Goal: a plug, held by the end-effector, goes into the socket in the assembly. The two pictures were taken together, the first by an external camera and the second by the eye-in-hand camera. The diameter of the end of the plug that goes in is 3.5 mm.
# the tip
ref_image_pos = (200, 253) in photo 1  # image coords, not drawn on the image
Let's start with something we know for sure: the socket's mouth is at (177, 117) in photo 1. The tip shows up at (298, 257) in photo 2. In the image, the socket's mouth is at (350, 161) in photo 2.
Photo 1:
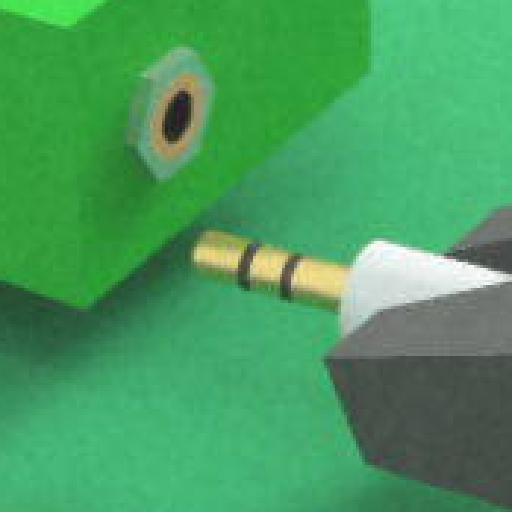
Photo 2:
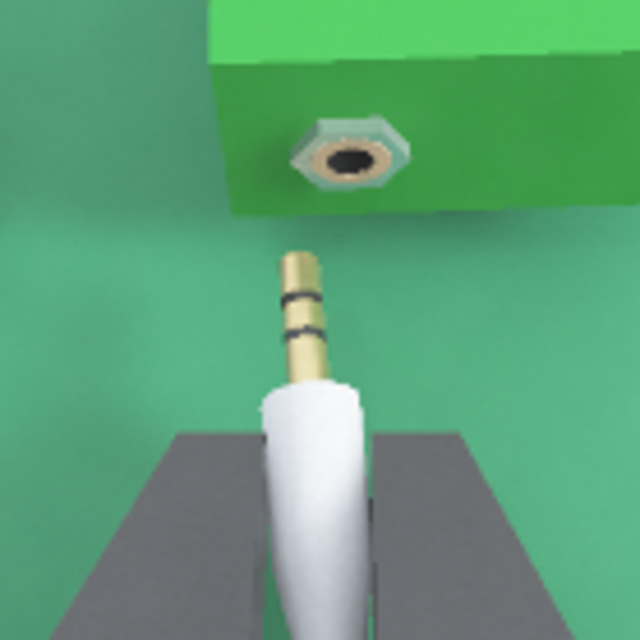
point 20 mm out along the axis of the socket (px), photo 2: (360, 377)
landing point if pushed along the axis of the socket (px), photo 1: (145, 234)
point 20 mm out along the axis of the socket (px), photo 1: (407, 188)

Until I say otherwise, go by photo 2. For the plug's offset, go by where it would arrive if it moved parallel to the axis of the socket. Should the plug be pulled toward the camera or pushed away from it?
pulled

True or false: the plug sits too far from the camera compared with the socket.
True
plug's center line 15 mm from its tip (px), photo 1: (379, 300)

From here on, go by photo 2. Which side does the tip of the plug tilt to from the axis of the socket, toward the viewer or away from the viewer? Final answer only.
away

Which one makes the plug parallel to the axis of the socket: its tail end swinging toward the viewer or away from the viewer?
away

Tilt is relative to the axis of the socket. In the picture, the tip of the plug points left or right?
left

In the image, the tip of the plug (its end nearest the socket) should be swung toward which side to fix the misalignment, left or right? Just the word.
right
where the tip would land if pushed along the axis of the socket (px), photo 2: (296, 209)

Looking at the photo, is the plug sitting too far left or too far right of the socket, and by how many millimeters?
Too far left, 4.8 mm

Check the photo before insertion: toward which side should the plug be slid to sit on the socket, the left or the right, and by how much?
The right, 4.8 mm

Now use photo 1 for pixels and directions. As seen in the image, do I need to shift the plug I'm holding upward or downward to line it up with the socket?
upward

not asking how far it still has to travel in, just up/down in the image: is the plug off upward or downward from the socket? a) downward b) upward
a

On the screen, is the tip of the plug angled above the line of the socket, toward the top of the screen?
No

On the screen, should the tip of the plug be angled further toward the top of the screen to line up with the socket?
Yes
